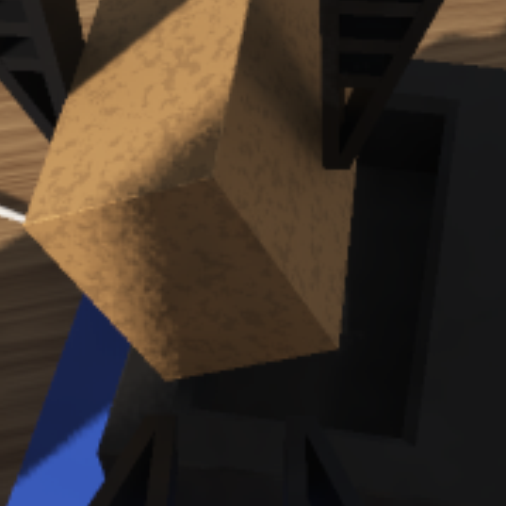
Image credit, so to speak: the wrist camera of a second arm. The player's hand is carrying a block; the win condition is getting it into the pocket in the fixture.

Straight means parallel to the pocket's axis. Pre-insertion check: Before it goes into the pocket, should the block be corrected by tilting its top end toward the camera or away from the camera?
Its top end should be tilted 5° toward the camera.
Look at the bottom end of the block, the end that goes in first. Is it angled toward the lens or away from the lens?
toward
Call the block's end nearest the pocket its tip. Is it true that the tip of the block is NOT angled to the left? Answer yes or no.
yes
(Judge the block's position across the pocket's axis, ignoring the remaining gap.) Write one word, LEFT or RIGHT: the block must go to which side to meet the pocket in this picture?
RIGHT
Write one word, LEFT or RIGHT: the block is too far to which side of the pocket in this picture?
LEFT
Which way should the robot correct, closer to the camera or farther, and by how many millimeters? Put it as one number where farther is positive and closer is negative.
-1.9 mm
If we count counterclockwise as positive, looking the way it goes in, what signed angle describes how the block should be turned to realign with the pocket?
-5°
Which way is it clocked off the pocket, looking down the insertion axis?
Counterclockwise
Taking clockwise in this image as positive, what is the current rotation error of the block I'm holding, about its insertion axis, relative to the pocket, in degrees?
-5°
